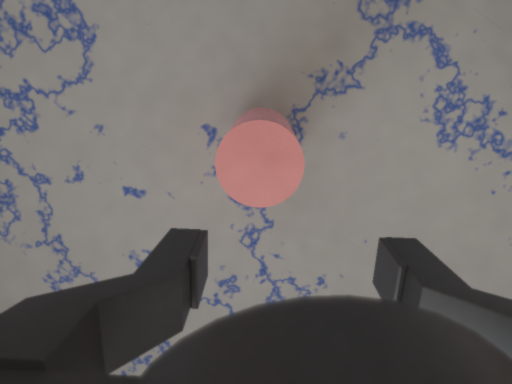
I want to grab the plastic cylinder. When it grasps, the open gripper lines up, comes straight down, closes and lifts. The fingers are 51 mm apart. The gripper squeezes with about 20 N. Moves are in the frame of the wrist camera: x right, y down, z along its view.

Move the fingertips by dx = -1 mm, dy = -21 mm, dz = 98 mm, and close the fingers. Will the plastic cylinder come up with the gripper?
No

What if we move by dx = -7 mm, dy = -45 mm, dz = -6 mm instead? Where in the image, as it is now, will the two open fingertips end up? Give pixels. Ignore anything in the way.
(182, 100) and (358, 106)

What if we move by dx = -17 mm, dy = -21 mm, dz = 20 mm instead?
(168, 184) and (309, 189)
